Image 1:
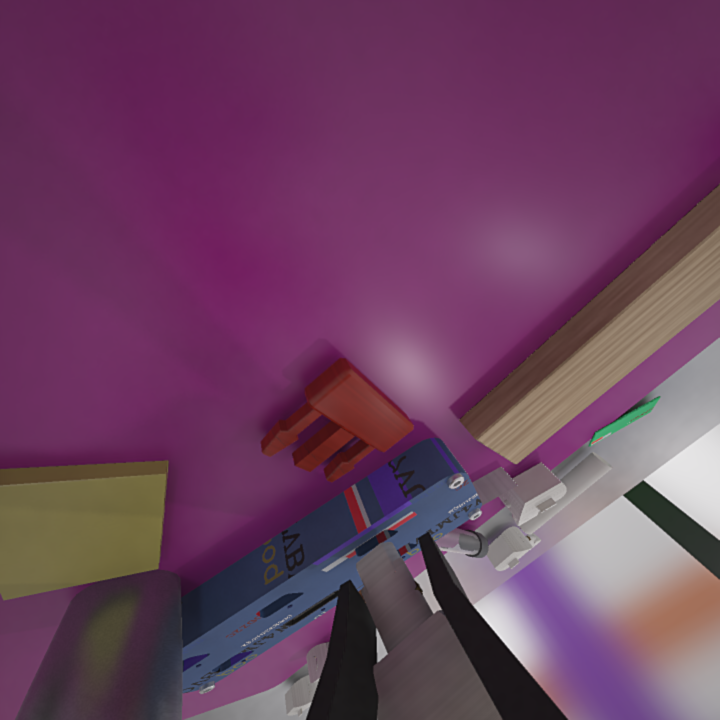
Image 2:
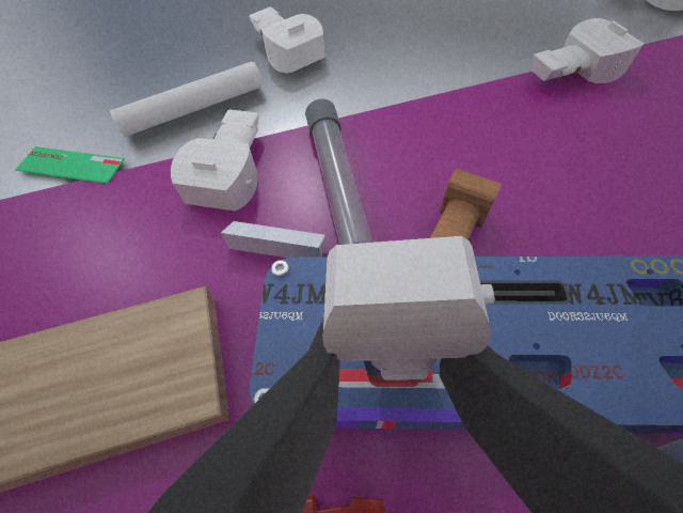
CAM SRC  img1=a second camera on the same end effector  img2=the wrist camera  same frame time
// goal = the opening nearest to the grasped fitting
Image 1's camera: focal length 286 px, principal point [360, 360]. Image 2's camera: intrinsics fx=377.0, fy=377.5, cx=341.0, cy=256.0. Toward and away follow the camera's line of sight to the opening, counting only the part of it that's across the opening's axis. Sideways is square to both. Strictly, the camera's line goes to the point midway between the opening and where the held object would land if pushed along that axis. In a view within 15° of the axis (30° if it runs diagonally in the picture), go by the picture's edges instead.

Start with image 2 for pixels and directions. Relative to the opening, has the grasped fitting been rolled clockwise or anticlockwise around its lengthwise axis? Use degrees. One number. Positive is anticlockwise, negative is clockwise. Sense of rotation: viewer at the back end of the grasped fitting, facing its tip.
+0.3

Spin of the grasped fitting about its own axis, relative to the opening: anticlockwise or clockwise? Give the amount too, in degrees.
0.3° anticlockwise

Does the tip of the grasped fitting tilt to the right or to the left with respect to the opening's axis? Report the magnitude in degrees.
7.3° right

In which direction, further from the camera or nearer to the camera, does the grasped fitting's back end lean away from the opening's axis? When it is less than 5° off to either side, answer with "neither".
neither

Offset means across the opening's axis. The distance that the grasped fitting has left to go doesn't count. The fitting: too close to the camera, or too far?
Too far

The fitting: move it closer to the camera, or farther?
Closer

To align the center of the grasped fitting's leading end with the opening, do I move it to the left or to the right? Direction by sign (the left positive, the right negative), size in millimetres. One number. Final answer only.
+3

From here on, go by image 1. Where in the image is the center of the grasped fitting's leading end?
[371, 554]

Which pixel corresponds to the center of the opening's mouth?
[374, 542]

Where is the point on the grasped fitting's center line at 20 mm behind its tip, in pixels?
[401, 614]

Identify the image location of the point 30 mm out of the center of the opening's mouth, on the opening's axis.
[412, 640]

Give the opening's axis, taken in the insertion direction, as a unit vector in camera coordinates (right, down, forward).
[-0.35, -0.56, 0.75]

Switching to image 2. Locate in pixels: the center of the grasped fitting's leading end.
[403, 367]

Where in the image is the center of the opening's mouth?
[393, 369]

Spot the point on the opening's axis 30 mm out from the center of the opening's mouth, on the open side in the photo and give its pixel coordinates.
[403, 337]

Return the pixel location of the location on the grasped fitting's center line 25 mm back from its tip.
[402, 333]

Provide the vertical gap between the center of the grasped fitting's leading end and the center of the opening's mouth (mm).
3

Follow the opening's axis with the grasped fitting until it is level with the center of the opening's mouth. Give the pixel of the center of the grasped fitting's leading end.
[402, 369]

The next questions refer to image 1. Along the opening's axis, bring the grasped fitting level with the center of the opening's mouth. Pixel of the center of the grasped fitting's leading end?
[368, 546]
